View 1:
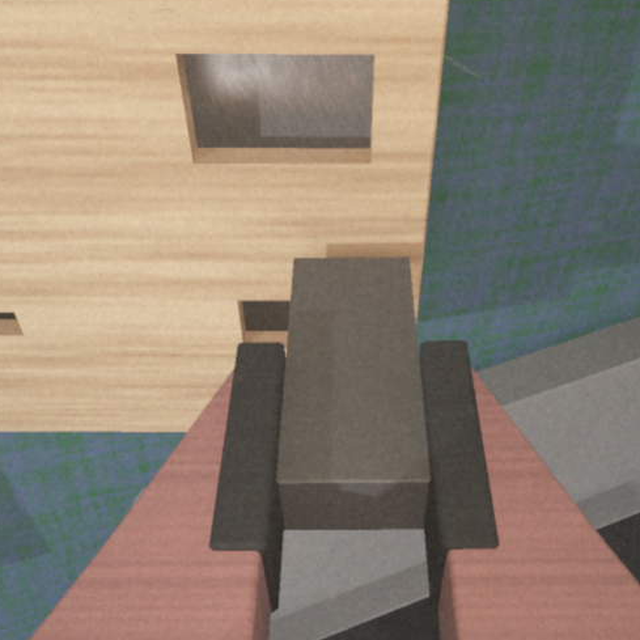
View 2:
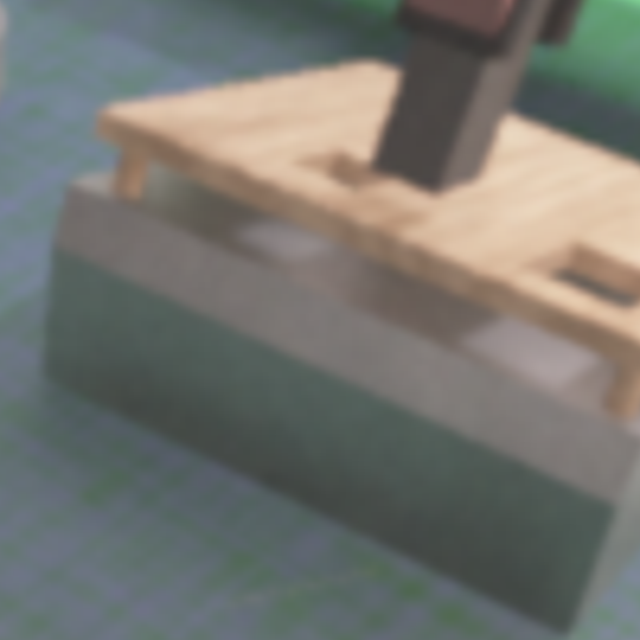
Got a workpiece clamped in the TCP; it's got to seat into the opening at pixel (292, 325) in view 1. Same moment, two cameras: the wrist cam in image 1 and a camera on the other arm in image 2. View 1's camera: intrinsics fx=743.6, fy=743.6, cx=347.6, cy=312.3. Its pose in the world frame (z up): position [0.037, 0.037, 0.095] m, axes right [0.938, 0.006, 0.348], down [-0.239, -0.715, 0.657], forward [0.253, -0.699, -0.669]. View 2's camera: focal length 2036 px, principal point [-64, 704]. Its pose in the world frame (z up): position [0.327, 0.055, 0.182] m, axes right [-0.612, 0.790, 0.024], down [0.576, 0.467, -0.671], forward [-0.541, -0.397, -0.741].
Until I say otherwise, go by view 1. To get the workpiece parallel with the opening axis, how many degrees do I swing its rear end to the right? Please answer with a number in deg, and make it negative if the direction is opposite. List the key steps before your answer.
Tip at [351, 283]
30 mm back along its center line: [353, 429]
If it were straight, that would be at [353, 429]
The difference has a component of 0.0 px to the left
At about 7.27 px/mm, that's 0.0 / 7.27 = 0.0 mm
Its rear end leans asin(0.0 / 30) = 0° that way
So: 0
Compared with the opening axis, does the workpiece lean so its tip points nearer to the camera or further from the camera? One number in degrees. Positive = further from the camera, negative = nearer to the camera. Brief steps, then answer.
If it were straight, the workpiece would be seen about 42° from end-on
It's seen about 42° from end-on
Its rear end leans 42 - 42 = 0°
So: 0
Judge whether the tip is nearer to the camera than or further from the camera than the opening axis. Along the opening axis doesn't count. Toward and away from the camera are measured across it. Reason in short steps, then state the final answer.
View 1: tip at [351, 283], opening at [292, 325]
View 2: tip at [423, 176], opening at [346, 169]
Let g be the gap along the axis, d the offset away from view 1's camera, and s the offset to the right in view 1
s ≈ 10.1 mm
In view 1 it looks -7.6 mm out along the axis: 0.71 g + 0.7 d - 0.04 s = -7.6
In view 2 it looks 11.3 mm across the axis (right is positive): -0.92 d - 0.39 s = 11.3
Solving: g = 6.2 mm, d = -16.6 mm
So: nearer
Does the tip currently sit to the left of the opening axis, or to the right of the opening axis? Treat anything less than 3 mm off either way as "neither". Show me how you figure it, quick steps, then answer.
Tip at [351, 283], opening at [292, 325]
Gap along the axis ≈ 6.1 mm
Pushed straight in, it lands at [351, 259]
Its miss has a component of 56.4 px to the right
Scale that way ≈ 5.57 px/mm
Offset = 56.4 / 5.57 = 10.1 mm
So: right
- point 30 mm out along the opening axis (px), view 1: [283, 459]
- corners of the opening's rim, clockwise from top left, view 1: [237, 300], [345, 300], [344, 348], [243, 347]
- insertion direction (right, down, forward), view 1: [0.00, -0.70, 0.72]
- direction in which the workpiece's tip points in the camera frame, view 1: [0.00, -0.70, 0.72]
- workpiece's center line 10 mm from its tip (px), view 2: [447, 112]
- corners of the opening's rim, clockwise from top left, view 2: [286, 161], [337, 148], [405, 176], [356, 190]
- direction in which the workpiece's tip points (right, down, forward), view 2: [-0.23, 0.83, 0.51]
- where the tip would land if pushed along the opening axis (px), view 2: [409, 215]
